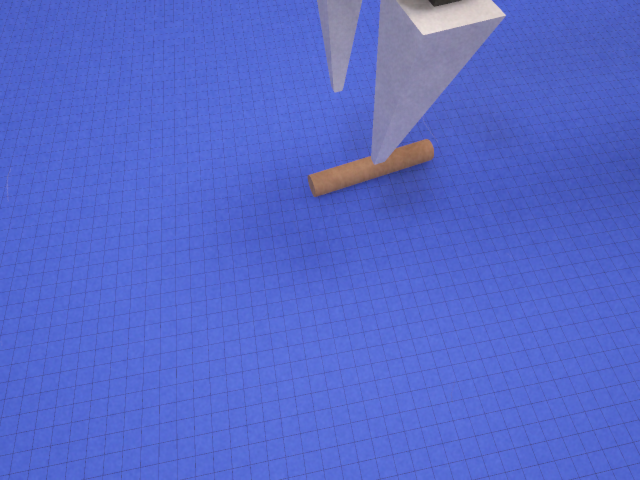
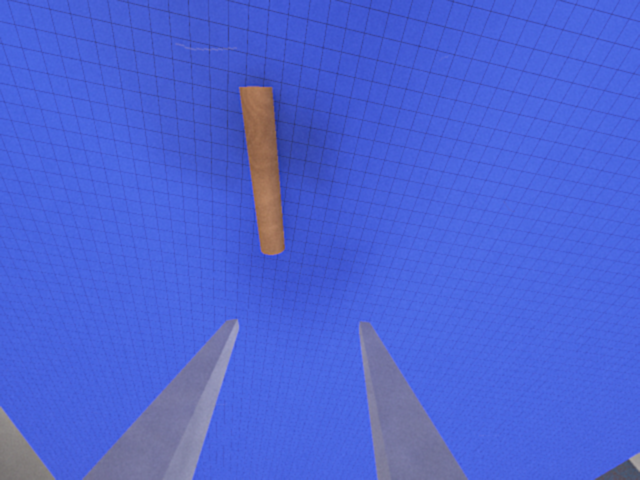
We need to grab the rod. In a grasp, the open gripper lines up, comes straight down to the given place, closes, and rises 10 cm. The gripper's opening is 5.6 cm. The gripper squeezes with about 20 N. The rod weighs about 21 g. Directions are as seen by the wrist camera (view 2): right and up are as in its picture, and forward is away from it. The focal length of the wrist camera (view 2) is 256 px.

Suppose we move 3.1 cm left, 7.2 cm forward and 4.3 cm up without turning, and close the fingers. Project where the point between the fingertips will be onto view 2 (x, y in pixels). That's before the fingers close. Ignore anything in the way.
(265, 234)

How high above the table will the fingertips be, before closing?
2.3 cm

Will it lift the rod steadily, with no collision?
No.
